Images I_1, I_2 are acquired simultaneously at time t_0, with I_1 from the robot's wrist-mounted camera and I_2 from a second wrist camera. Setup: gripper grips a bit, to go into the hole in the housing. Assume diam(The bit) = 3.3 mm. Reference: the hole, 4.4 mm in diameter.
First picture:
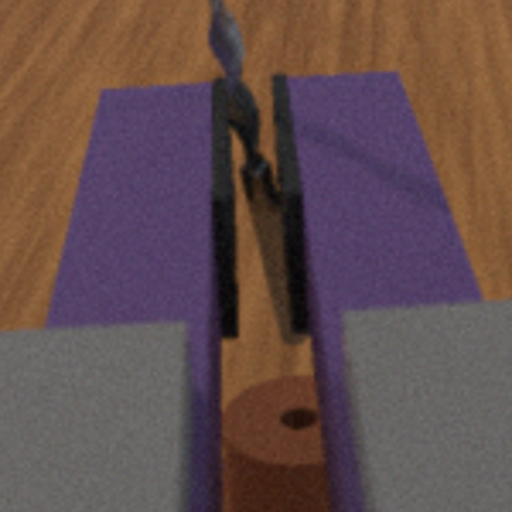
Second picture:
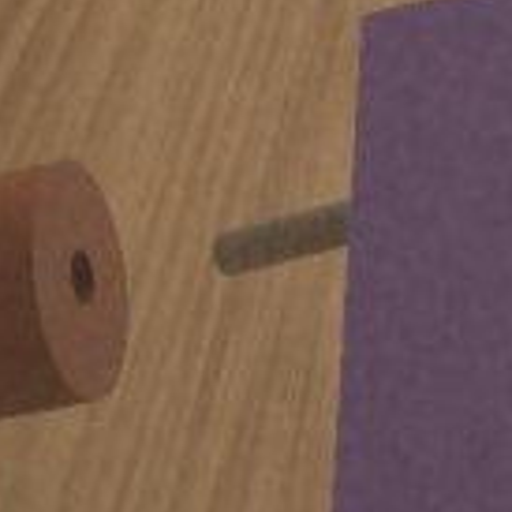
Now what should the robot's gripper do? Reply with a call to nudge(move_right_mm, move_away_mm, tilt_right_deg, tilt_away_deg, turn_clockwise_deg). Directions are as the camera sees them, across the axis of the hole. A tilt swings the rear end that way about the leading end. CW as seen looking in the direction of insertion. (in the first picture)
nudge(0.0, 0.7, 9, 6, 0)
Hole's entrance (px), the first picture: (298, 418)
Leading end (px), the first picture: (295, 338)
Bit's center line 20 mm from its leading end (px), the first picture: (260, 187)
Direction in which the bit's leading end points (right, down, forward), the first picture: [0.20, 0.85, 0.49]
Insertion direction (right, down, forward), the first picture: [0.05, 0.91, 0.40]
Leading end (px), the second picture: (221, 255)
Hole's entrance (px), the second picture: (82, 278)
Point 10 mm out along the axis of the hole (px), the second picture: (206, 252)
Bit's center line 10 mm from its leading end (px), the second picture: (338, 224)
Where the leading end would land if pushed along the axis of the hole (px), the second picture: (81, 284)
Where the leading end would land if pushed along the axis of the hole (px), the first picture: (299, 421)
